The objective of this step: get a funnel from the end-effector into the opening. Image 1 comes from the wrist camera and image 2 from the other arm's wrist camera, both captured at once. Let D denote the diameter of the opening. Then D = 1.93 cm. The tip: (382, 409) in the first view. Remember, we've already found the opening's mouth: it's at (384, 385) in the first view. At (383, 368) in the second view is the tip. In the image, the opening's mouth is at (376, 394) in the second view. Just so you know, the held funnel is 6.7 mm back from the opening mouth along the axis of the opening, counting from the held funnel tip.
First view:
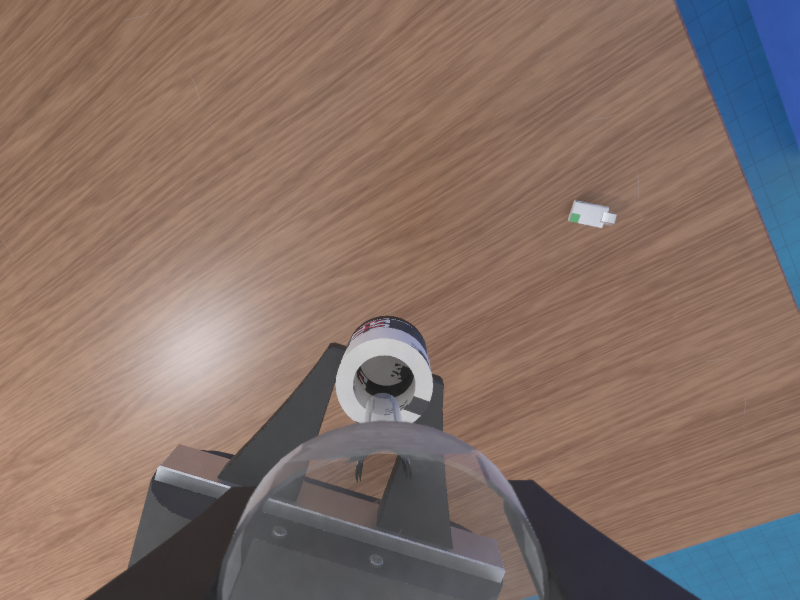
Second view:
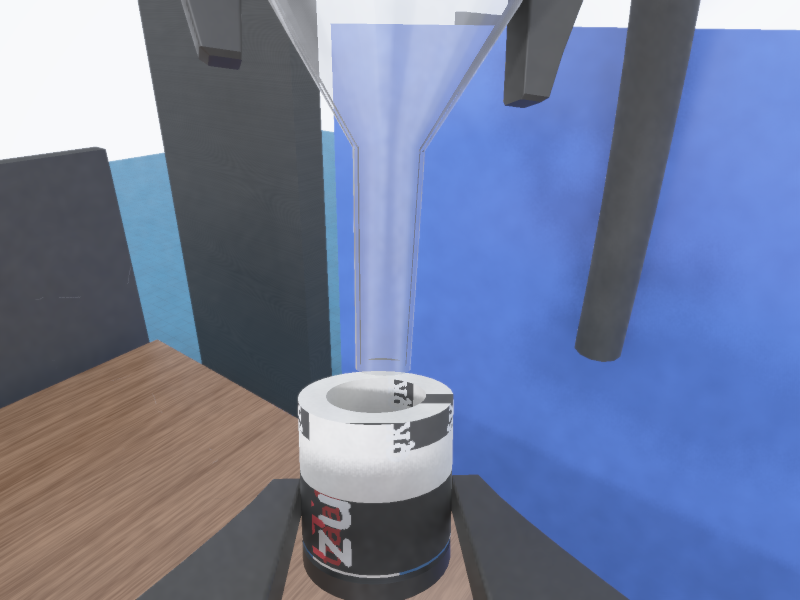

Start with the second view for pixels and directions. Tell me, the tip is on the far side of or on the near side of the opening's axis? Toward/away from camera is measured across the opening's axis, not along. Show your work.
The second view: tip at (383, 368), opening at (376, 394)
The first view: tip at (382, 409), opening at (384, 385)
Let g be the gap along the axis, d the offset away from the second view's camera, and s the offset to the right in the second view
s ≈ 1.3 mm
In the second view it looks 4.7 mm out along the axis: 0.94 g + 0.34 d = 4.7
In the first view it looks 6.9 mm out along the axis: 0.34 g - 0.92 d + 0.22 s = 6.9
Solving: g = 6.7 mm, d = -4.7 mm
Final answer: near side
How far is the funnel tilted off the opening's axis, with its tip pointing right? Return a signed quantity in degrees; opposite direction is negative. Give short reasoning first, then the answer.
Tip at (383, 368)
50 mm back along its center line: (390, 81)
If it were straight, that would be at (382, 79)
The difference has a component of 8.8 px right
At about 5.93 px/mm, that's 8.8 / 5.93 = 1.5 mm
Its back end leans asin(1.5 / 50) = 2° that way, so its tip points left
Final answer: -2
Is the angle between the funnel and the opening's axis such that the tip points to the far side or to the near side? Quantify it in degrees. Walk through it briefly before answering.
Tip at (383, 368)
50 mm back along its center line: (390, 81)
If it were straight, that would be at (382, 79)
The difference has a component of 2.0 px to the far side
At about 1.49 px/mm, that's 2.0 / 1.49 = 1.3 mm
Its back end leans asin(1.3 / 50) = 1° that way, so its tip points to the near side
Final answer: near side, 1°
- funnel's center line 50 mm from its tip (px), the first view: (383, 500)
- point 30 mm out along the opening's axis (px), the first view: (380, 426)
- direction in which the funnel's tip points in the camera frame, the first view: [-0.04, -0.16, 0.99]
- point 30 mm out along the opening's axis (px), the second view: (375, 238)
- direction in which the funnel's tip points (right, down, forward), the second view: [-0.03, 0.99, 0.14]
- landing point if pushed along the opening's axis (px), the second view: (383, 402)
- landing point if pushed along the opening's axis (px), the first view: (383, 400)
